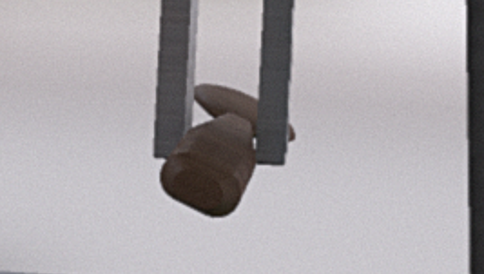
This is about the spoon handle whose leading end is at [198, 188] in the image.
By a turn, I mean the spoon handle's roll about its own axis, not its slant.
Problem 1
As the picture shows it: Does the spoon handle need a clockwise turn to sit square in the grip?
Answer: No

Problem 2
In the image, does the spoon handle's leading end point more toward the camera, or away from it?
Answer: Toward

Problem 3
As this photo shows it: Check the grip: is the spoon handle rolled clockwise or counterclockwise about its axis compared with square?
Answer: Clockwise

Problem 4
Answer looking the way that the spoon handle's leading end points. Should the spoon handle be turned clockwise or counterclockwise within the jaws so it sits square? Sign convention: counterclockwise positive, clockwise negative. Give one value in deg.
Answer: -22.6
